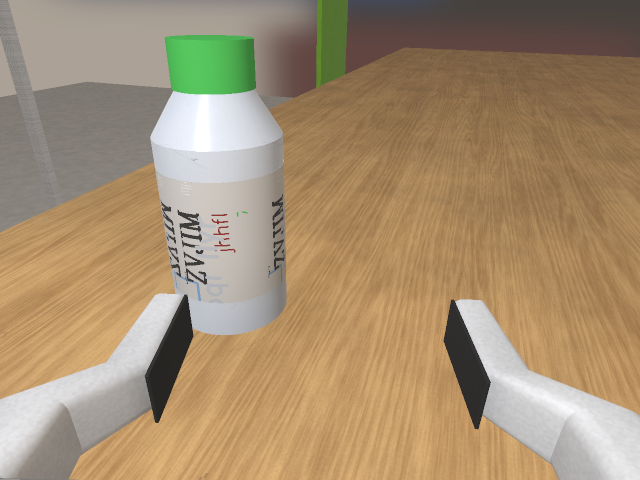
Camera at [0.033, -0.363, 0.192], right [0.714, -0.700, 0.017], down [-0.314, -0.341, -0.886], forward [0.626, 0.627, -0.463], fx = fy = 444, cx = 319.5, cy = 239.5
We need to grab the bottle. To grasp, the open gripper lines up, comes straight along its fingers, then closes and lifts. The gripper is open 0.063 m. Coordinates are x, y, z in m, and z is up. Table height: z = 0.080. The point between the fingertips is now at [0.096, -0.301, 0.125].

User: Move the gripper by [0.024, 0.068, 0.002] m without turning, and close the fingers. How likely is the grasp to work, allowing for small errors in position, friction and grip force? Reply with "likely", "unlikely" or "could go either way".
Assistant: likely
